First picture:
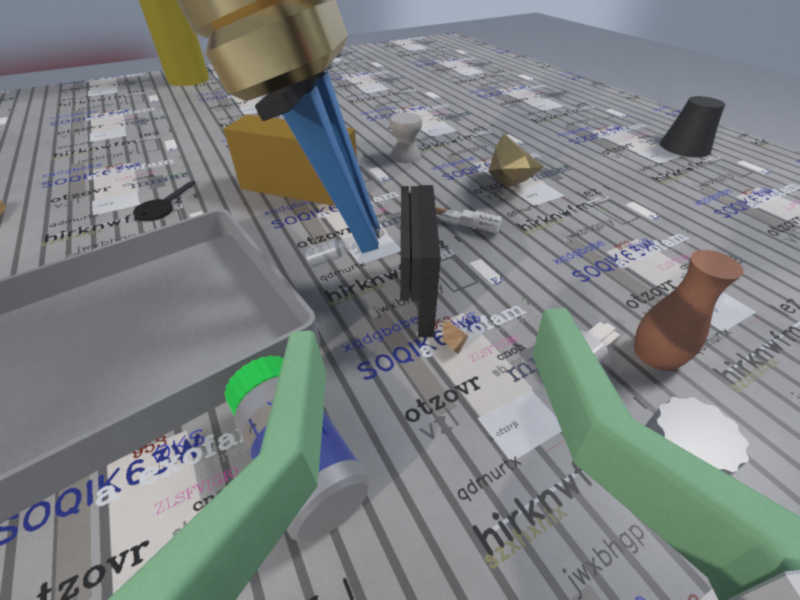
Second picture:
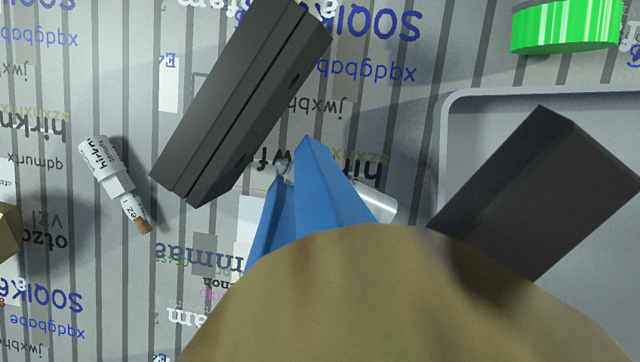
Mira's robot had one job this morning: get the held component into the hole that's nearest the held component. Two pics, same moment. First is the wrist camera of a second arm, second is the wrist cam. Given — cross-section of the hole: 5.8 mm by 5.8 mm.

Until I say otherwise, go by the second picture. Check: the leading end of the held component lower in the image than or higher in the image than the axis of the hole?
higher
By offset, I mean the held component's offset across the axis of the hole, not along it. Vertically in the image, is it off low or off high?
High
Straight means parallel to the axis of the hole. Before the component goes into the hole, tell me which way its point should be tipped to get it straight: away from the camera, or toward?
Away
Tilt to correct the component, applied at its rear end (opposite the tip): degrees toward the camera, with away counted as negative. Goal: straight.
15.3°
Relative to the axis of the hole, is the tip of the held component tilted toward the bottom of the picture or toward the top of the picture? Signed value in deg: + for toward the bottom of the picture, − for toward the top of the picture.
12.7
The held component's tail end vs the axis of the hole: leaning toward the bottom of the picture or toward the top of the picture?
up
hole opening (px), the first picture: (400, 221)
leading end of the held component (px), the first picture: (383, 231)
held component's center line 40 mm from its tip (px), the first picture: (318, 254)
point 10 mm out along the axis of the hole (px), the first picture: (383, 221)
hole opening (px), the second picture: (240, 160)
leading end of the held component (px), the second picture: (275, 162)
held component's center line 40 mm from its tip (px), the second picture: (375, 208)
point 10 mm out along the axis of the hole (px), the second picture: (264, 178)
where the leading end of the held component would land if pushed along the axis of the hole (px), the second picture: (253, 145)
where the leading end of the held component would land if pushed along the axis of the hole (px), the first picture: (400, 231)
